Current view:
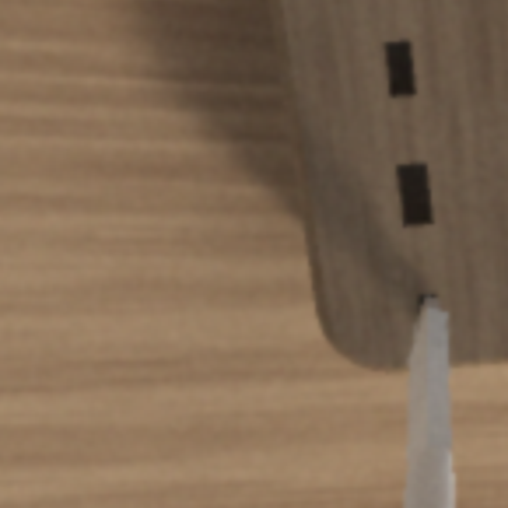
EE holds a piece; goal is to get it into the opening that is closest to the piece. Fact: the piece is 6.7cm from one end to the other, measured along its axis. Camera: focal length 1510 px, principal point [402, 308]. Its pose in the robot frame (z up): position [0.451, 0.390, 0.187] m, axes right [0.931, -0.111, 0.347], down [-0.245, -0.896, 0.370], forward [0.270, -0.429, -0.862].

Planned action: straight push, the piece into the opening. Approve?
Not yet. Twist the piece 24° counterclockwise, as seen from its rear end. Then slide it straight in.
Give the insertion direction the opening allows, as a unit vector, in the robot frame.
[0.36, 0.00, -0.93]
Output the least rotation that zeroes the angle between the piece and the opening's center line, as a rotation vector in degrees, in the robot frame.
[0, 0, 0]
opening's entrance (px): [428, 311]
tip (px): [427, 311]
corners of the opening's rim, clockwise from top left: [417, 295], [435, 293], [439, 327], [421, 329]
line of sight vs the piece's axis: 26°
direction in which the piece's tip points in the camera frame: [0.01, -0.43, 0.90]
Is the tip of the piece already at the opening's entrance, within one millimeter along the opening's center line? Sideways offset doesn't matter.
yes
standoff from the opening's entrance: 0.2 mm
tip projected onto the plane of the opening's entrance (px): [427, 311]
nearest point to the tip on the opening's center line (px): [428, 312]
